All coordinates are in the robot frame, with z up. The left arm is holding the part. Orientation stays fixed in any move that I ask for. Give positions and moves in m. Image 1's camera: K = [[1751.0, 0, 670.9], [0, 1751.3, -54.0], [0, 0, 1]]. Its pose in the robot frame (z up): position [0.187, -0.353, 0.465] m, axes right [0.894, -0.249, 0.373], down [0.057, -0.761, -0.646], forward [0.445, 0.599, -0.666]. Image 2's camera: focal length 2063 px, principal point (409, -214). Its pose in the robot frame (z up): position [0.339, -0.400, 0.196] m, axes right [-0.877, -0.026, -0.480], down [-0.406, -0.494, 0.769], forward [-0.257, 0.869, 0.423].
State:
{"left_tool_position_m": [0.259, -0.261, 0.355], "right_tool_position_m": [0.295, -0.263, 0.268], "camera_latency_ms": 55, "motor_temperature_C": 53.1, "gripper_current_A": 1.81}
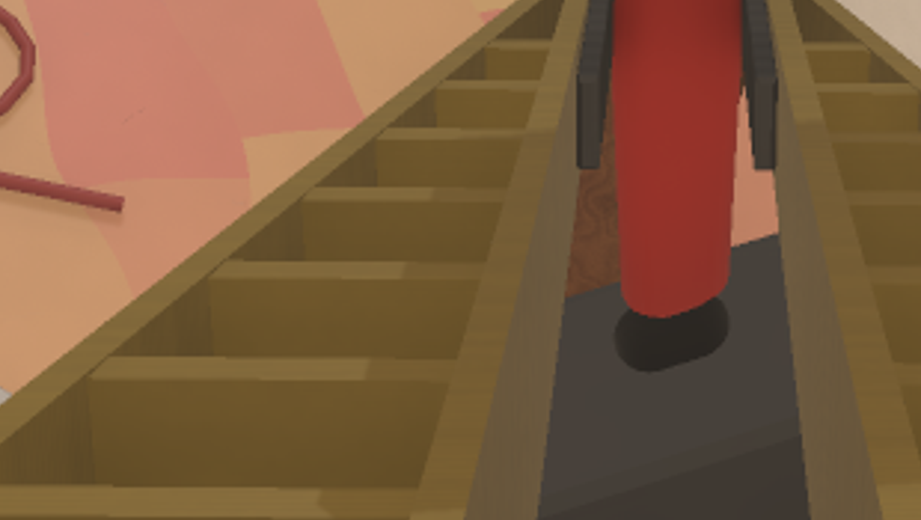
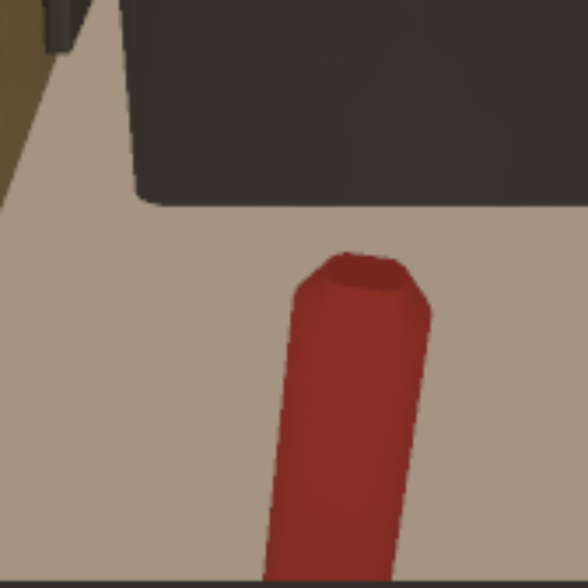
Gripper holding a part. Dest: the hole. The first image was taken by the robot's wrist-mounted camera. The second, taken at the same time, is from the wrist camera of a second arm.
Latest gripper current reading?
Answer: 1.81 A
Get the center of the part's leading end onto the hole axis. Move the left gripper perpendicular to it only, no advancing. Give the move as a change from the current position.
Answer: [-0.001, 0.004, -0.001]
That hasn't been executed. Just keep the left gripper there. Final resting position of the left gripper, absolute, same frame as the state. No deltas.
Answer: [0.259, -0.261, 0.355]
